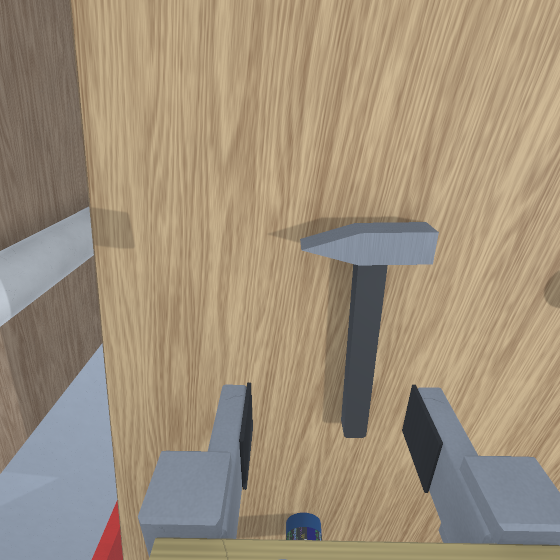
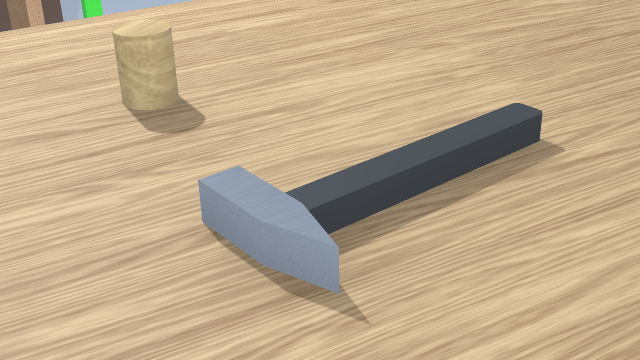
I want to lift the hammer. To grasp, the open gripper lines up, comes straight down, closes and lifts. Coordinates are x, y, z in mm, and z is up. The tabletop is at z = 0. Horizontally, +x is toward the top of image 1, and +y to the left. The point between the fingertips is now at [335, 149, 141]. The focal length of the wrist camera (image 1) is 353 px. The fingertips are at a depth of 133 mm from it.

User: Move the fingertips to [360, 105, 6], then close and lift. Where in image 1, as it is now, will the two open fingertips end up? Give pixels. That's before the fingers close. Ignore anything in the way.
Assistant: [331, 230] and [415, 230]

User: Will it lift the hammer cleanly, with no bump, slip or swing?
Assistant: No
